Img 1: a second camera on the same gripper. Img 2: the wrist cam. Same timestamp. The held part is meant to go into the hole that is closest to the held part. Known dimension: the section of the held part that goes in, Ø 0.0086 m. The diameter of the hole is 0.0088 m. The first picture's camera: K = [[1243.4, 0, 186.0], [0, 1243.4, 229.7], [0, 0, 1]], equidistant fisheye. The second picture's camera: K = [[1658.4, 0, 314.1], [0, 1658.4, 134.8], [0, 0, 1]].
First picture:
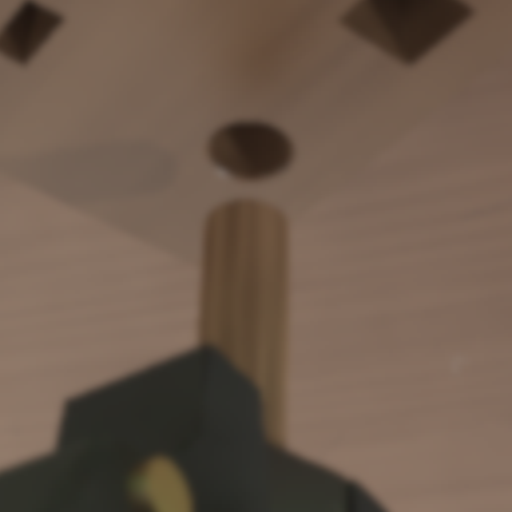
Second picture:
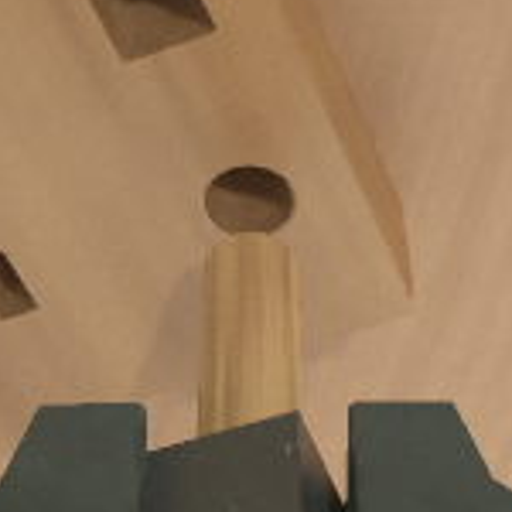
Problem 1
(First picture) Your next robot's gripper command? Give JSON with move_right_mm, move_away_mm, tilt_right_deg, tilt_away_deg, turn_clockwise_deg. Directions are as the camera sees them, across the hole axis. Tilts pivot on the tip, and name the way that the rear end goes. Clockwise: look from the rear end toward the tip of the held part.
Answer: {"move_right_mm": 0.0, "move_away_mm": -0.1, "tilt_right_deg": 0, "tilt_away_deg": 1, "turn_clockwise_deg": 0}
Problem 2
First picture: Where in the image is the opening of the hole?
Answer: [249, 152]
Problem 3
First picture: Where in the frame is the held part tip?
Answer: [247, 224]
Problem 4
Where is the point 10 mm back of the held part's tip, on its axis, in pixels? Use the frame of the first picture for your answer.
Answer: [244, 305]
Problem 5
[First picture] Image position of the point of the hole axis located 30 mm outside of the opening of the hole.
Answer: [240, 398]
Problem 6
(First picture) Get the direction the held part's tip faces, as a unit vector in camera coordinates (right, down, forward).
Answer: [0.06, -0.77, 0.64]
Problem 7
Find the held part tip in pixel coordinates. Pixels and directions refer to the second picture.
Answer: [250, 266]
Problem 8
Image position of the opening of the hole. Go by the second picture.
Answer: [249, 204]
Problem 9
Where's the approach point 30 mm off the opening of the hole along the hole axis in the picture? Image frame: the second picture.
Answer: [251, 417]
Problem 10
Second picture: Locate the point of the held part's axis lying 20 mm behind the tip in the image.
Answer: [249, 413]
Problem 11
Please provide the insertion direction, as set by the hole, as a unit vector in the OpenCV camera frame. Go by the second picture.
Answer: [-0.04, -0.56, 0.83]
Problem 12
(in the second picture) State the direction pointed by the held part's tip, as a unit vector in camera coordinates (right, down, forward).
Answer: [-0.03, -0.55, 0.83]
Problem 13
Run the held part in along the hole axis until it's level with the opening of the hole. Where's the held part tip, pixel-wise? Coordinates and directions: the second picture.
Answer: [249, 204]
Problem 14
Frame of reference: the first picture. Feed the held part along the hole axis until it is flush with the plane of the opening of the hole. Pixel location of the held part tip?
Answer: [249, 152]
